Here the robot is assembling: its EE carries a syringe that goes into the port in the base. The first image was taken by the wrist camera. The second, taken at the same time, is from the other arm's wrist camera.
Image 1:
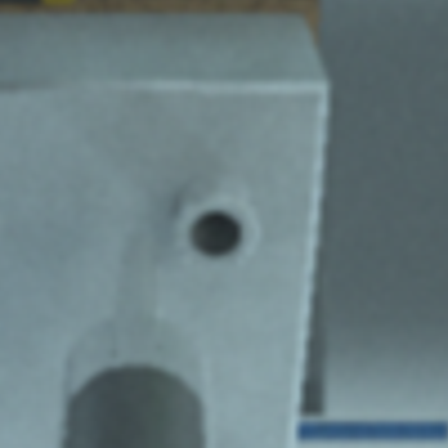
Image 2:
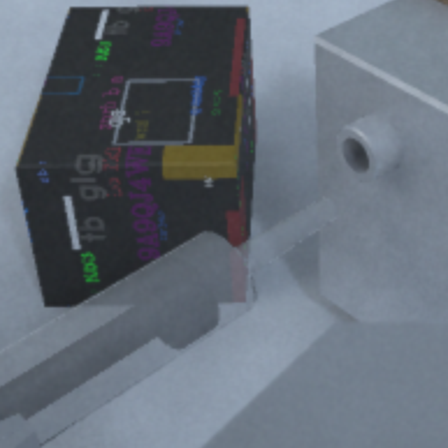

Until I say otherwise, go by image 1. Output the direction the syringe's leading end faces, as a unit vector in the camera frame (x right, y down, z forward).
[0.04, -0.57, 0.82]
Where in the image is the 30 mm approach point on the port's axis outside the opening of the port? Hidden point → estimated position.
[229, 391]
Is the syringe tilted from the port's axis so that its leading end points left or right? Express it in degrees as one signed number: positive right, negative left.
0.2
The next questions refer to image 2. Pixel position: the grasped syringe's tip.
[329, 208]
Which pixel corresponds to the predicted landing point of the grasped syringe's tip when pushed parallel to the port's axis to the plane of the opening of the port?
[350, 195]
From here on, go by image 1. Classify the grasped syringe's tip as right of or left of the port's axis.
left
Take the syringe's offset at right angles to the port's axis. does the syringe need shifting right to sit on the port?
yes
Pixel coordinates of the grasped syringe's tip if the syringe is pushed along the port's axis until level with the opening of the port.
[139, 224]
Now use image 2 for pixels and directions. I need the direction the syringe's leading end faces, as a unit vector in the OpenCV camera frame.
[0.67, -0.44, 0.59]
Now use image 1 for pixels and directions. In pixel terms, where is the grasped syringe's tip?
[139, 245]
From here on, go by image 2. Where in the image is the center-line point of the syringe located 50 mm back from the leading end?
[79, 362]
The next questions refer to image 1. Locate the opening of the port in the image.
[215, 234]
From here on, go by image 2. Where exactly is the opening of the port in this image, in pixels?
[355, 155]
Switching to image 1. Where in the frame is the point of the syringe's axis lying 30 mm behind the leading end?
[135, 421]
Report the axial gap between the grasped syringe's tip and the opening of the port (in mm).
4.8 mm
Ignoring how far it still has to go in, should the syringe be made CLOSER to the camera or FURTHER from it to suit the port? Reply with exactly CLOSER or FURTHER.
FURTHER
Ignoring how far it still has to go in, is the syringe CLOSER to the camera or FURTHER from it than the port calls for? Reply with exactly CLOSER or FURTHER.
CLOSER
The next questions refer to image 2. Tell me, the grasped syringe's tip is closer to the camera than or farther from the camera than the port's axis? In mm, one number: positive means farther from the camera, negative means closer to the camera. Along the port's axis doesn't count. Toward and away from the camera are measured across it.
7.3
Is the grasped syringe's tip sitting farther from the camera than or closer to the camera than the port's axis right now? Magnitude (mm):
farther, 7.3 mm
